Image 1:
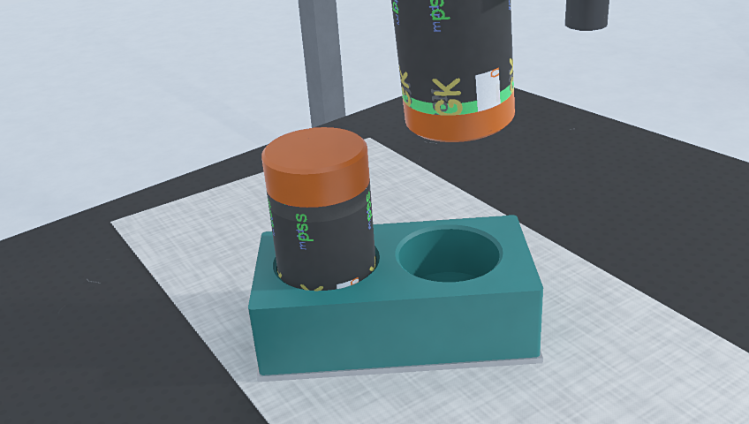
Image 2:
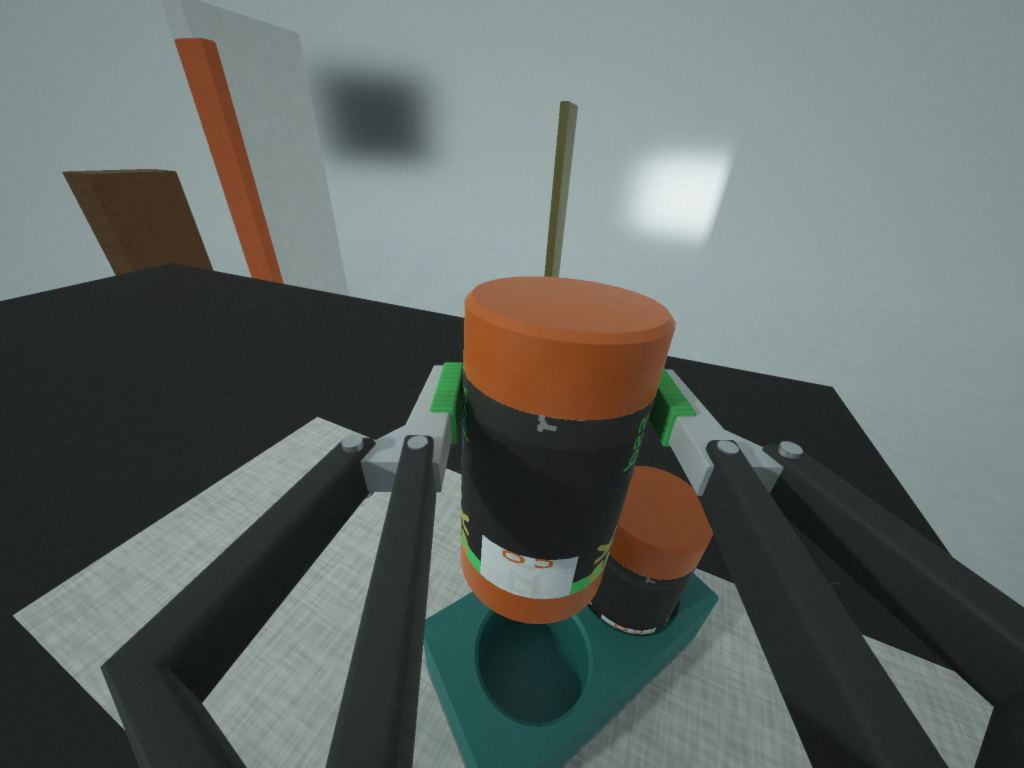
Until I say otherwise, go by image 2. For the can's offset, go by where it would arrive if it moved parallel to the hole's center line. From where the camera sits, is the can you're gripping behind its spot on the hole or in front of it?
In front
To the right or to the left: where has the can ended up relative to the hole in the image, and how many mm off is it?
To the left, 7.7 mm
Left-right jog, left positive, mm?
-7.7 mm
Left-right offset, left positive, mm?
7.7 mm
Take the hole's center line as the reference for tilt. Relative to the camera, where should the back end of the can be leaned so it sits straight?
Toward the camera
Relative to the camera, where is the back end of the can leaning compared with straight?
Away from the camera
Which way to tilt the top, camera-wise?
Toward the camera.
